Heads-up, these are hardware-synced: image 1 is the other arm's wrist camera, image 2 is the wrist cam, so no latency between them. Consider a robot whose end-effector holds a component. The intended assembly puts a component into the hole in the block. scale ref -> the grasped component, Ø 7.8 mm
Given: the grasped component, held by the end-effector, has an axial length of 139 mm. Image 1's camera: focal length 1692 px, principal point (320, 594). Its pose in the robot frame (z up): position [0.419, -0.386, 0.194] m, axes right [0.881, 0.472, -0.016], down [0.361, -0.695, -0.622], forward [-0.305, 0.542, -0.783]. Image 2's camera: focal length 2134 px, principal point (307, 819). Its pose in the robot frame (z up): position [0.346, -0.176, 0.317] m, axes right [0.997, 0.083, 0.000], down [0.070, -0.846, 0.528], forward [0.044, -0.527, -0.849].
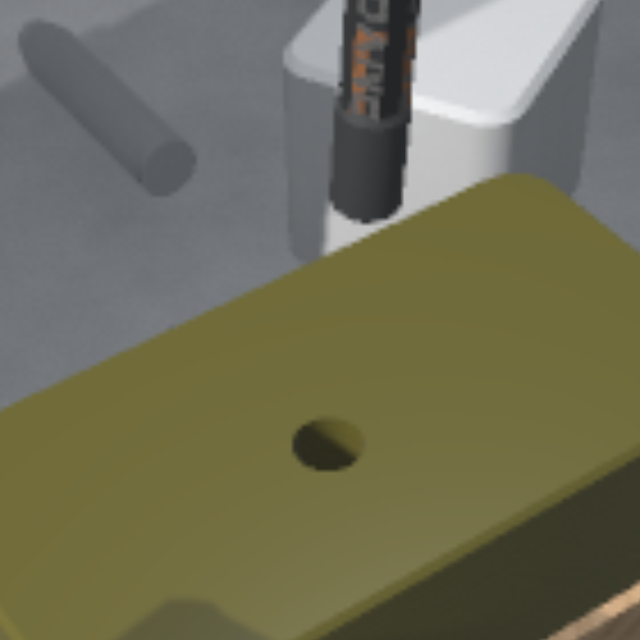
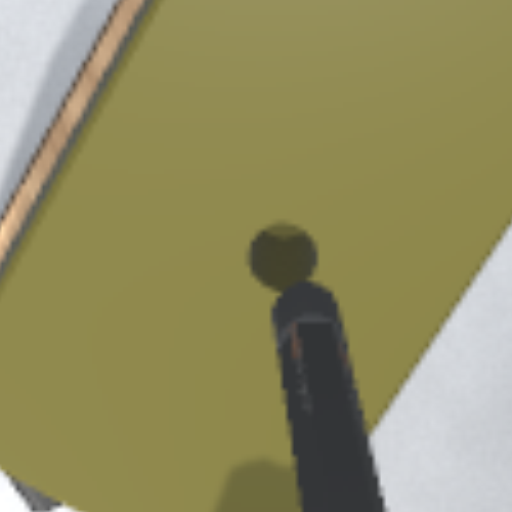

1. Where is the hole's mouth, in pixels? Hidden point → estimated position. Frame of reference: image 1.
(328, 444)
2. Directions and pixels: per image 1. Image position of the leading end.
(365, 205)
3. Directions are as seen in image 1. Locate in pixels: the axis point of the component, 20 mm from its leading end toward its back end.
(378, 44)
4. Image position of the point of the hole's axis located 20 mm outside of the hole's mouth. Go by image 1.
(326, 322)
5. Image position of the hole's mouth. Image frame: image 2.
(282, 257)
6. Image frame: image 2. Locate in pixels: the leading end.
(305, 312)
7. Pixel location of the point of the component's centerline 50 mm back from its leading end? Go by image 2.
(337, 478)
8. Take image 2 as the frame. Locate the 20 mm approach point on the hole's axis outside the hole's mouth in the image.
(281, 307)
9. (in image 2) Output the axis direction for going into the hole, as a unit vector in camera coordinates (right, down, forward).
[0.00, -0.53, 0.85]
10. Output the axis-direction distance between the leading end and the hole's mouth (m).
0.034 m
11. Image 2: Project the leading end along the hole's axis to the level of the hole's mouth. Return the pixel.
(305, 225)
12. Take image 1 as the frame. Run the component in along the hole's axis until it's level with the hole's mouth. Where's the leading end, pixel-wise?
(363, 428)
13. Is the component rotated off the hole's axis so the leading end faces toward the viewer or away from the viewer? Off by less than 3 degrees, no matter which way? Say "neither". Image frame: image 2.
neither
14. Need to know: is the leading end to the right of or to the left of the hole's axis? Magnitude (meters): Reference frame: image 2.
Right, 0.003 m
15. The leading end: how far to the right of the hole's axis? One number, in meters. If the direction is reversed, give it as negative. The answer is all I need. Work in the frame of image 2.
0.003
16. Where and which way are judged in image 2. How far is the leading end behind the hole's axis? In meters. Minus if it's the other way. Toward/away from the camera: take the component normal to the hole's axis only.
-0.004
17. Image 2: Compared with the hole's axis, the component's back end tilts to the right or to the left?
Right
